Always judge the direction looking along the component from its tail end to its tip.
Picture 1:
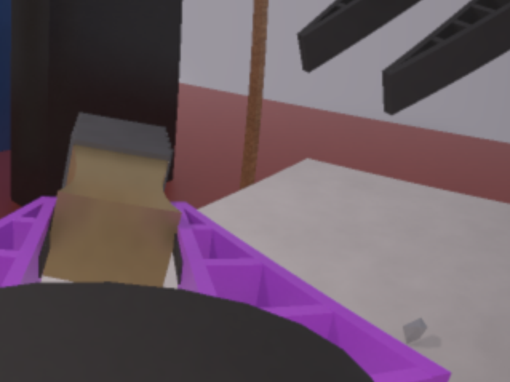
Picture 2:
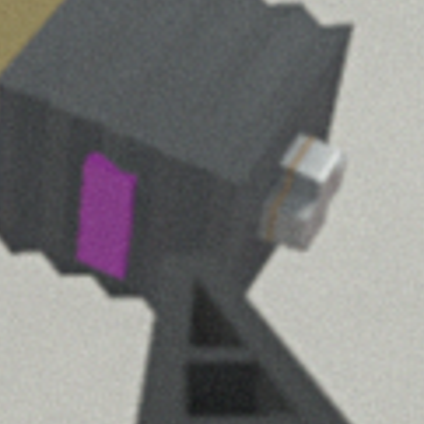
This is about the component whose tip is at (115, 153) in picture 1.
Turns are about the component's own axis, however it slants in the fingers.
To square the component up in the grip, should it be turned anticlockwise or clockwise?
anticlockwise

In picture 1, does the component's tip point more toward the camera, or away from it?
away
